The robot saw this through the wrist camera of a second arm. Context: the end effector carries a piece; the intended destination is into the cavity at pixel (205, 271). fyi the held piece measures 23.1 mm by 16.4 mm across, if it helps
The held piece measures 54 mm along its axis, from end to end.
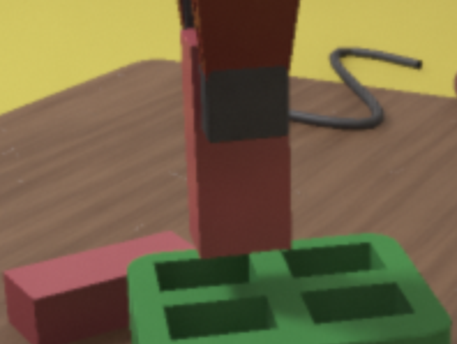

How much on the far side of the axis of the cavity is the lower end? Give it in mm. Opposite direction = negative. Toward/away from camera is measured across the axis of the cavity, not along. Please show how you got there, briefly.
Lower end at x=240, y=241, cavity at x=205, y=271
Gap along the axis ≈ 11.1 mm
Pushed straight in, it lands at x=241, y=281
Its miss has a component of 11.2 px toward the camera
Scale that way ≈ 1.59 px/mm
Offset = 11.2 / 1.59 = 7.0 mm
Answer: -7.0
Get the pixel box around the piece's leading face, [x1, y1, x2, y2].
[189, 225, 292, 259]
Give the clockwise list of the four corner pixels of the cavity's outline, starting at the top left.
x=153, y=262, x=248, y=253, x=260, y=281, x=159, y=291
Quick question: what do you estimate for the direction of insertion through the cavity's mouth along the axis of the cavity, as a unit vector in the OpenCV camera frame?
[-0.03, 0.94, 0.35]
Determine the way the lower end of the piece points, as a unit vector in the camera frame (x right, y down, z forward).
[-0.03, 0.94, 0.35]
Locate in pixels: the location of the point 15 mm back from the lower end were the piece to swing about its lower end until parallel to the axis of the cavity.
x=238, y=186
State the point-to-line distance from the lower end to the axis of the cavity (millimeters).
11.5 mm
